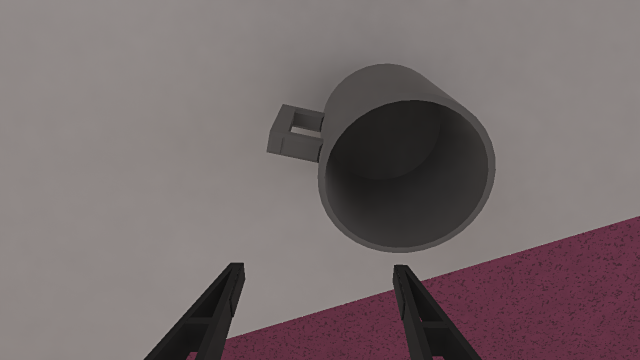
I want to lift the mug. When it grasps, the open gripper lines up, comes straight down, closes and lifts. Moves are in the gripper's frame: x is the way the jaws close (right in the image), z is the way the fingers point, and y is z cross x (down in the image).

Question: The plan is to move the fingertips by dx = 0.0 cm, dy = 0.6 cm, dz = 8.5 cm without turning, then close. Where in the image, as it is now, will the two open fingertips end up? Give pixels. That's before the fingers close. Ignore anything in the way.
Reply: [278, 178] and [367, 179]

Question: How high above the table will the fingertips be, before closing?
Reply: 8.2 cm

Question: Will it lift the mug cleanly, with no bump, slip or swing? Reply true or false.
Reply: true

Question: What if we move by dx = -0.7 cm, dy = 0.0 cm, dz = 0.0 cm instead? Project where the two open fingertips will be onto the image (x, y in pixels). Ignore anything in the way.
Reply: [222, 270] and [370, 272]

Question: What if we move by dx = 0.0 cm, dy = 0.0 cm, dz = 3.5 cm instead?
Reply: [262, 215] and [379, 217]

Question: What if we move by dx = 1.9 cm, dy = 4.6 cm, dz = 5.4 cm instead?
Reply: [313, 277] and [408, 279]

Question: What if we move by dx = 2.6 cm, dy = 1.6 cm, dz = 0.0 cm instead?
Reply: [326, 311] and [467, 314]

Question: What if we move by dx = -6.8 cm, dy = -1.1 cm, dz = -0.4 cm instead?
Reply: [12, 246] and [168, 248]
